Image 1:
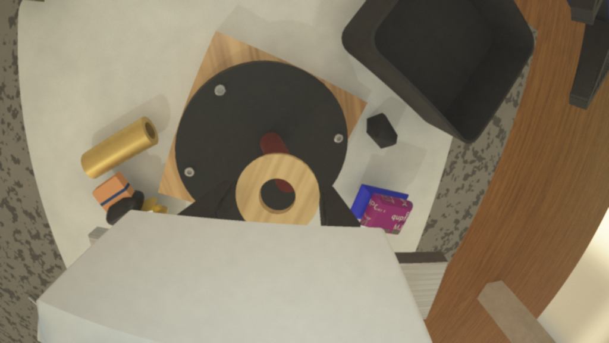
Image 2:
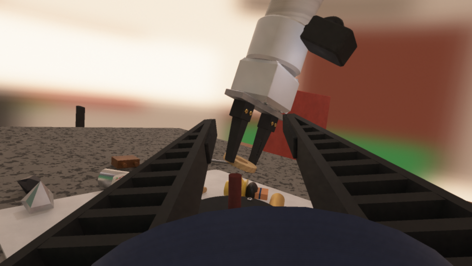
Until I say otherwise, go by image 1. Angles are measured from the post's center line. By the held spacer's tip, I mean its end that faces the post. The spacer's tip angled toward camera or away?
away

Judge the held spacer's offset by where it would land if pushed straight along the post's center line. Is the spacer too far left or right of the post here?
left

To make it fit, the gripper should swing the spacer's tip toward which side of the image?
Left

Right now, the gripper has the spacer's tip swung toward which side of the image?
Right

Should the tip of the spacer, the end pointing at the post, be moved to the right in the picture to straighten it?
No
